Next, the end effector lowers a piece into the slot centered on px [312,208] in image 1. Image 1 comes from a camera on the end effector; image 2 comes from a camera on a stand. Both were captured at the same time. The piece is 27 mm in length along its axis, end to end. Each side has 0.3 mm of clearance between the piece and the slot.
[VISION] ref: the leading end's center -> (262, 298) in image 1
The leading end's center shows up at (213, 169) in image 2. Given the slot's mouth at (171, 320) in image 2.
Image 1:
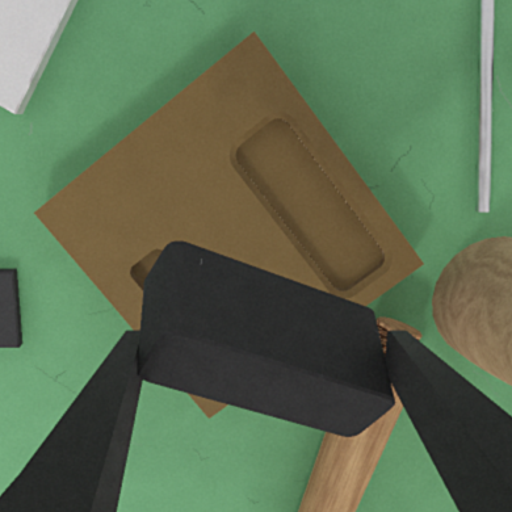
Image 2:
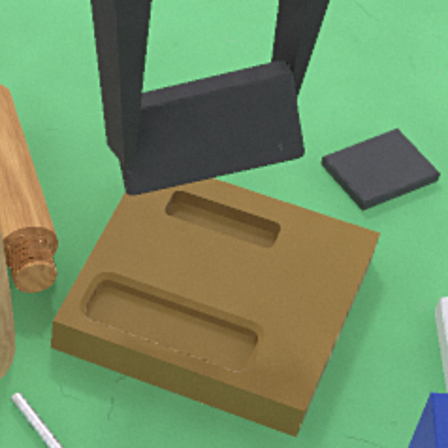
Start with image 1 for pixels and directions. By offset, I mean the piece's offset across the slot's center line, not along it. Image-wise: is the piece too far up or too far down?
Too far down
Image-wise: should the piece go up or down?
Up
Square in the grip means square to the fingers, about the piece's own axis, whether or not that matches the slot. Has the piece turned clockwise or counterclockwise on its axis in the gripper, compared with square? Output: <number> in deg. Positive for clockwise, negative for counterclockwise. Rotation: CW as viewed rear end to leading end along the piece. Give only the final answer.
26.6
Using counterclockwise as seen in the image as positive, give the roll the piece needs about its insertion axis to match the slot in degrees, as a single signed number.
-25.1
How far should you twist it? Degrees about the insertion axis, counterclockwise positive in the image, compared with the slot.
-25.1
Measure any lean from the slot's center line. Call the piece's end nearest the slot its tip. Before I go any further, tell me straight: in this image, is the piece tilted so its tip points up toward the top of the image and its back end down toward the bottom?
Yes
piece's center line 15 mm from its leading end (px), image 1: (266, 346)
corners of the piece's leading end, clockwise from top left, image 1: (172, 237), (376, 310), (337, 349), (142, 285)
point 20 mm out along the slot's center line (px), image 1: (321, 218)
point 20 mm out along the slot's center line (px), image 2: (178, 281)
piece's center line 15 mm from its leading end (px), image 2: (205, 124)
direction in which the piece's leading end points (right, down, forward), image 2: [0.25, 0.87, 0.43]
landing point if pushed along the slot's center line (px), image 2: (193, 271)
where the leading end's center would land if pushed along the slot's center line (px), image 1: (252, 256)
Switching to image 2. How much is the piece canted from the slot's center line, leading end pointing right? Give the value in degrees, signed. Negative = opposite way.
20.6
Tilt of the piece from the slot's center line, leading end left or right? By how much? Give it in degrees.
20.6° right
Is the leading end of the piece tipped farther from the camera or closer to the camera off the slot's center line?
closer
